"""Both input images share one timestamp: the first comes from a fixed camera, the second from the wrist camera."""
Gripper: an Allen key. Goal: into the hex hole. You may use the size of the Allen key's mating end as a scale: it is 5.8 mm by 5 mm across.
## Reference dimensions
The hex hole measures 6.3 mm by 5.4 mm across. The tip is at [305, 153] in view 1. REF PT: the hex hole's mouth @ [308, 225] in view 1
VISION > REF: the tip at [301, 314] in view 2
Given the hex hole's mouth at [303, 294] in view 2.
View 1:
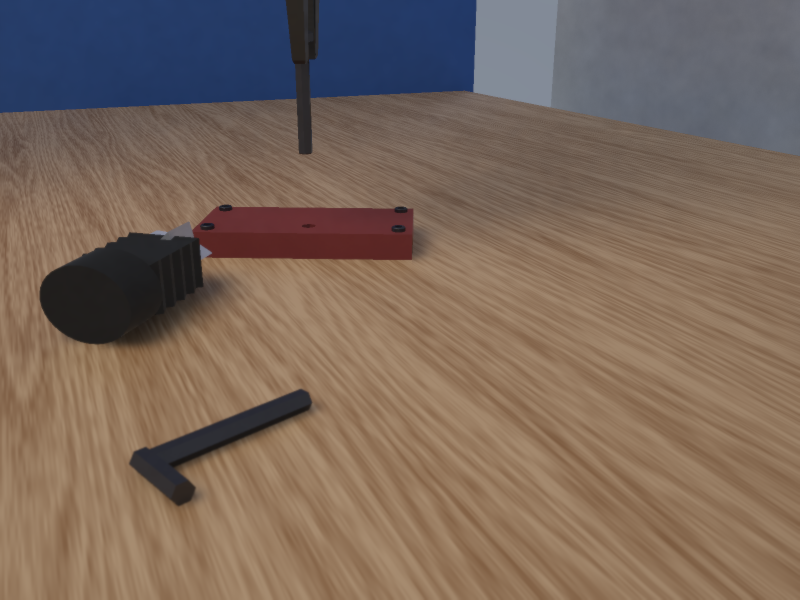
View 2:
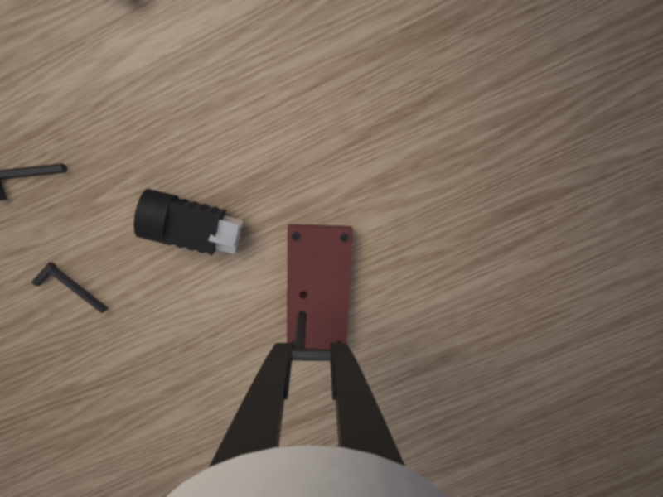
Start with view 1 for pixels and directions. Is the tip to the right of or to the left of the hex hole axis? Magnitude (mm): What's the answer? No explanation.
0.0 mm
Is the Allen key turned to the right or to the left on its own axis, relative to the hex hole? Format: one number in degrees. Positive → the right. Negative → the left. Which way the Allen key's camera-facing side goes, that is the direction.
0
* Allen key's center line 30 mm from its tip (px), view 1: [302, 74]
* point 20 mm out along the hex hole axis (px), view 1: [306, 177]
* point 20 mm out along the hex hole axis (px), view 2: [302, 307]
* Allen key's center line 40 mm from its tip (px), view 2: [298, 350]
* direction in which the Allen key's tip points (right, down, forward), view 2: [-0.05, -0.28, 0.96]
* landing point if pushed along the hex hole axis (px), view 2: [303, 294]
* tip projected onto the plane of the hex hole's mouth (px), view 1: [308, 225]
